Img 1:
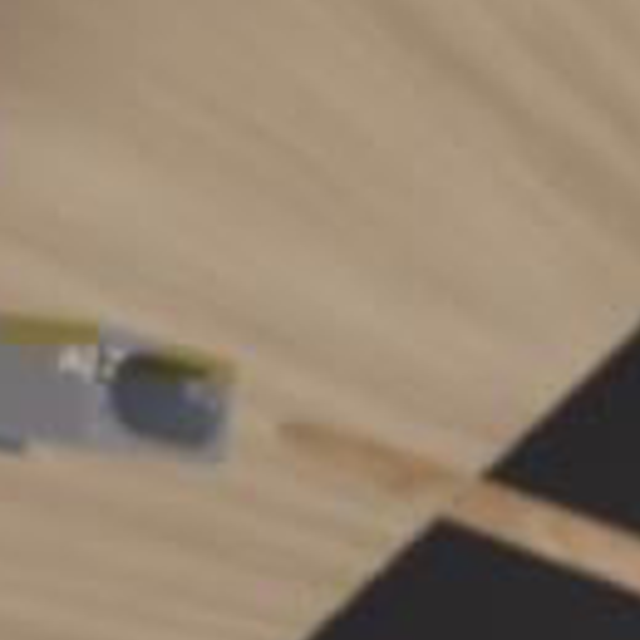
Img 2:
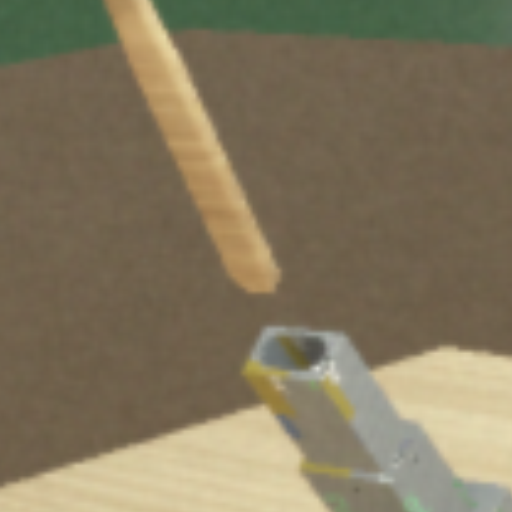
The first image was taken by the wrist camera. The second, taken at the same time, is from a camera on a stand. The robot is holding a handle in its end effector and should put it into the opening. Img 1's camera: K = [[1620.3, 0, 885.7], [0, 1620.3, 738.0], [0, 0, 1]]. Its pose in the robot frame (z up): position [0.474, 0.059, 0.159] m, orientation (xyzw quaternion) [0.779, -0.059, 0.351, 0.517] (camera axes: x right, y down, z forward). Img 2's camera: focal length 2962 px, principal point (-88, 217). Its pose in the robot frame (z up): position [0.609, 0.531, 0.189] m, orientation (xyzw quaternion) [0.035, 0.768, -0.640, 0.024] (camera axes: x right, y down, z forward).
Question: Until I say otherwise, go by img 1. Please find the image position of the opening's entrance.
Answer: (168, 400)
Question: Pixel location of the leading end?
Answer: (297, 435)
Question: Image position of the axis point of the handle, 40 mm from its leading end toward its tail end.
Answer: (584, 543)
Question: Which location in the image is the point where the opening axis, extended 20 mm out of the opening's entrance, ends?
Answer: (302, 417)
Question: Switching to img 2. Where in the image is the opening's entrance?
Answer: (292, 352)
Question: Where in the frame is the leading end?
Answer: (261, 288)
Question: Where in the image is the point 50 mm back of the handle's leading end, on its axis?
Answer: (178, 111)
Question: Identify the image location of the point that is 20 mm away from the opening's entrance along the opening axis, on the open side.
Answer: (253, 297)
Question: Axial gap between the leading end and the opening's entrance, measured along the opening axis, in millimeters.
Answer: 20.8 mm
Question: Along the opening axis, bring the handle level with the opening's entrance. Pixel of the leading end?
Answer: (301, 345)
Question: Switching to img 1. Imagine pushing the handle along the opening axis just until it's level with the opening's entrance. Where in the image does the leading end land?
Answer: (158, 416)
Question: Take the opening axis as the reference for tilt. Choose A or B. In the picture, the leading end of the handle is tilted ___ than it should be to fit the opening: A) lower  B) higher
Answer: B
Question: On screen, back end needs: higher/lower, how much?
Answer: Higher, 10.8°
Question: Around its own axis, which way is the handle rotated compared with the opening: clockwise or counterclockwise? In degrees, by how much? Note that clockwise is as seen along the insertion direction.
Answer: 0.0 degrees
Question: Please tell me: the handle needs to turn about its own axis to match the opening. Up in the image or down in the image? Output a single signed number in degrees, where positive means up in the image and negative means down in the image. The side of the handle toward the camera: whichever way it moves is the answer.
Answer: 0.0
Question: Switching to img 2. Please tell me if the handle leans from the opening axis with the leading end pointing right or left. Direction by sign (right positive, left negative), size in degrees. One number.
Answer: -8.2
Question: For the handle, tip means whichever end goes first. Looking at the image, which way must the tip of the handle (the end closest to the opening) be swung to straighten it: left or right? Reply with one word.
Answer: right
